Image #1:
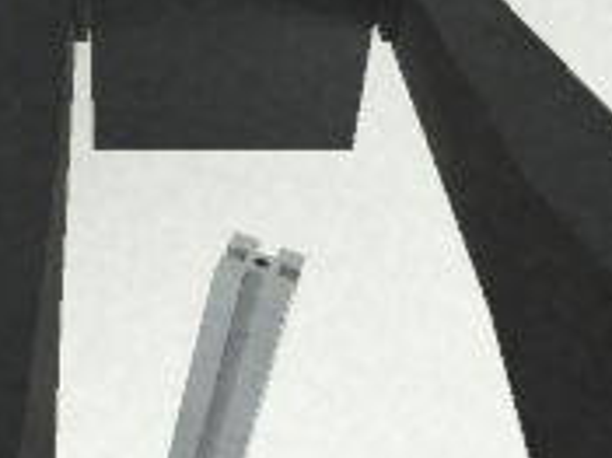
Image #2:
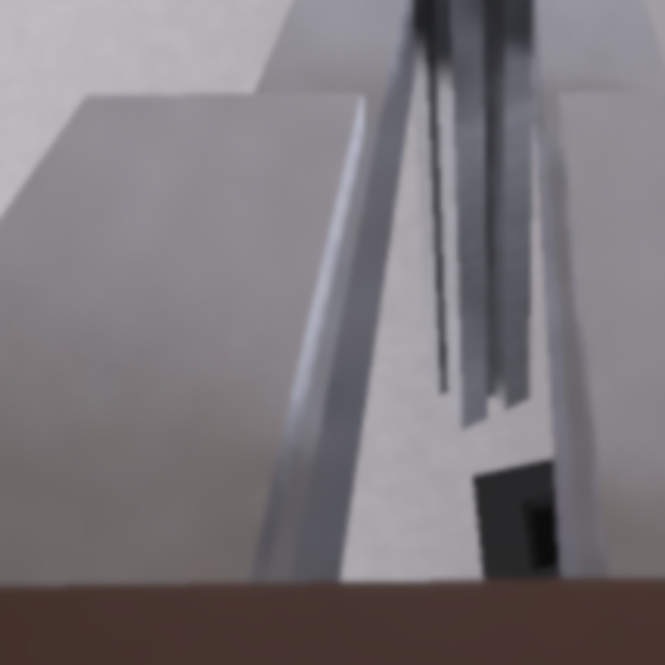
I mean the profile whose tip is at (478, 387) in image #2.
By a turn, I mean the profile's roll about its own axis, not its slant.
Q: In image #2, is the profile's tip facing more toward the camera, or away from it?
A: away
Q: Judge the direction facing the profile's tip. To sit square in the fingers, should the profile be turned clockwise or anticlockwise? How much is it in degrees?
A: 29 deg anticlockwise
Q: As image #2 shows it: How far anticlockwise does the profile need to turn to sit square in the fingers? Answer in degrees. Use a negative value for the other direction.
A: -29
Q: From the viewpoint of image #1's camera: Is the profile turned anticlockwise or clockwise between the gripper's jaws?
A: clockwise
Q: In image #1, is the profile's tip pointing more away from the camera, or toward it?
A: toward
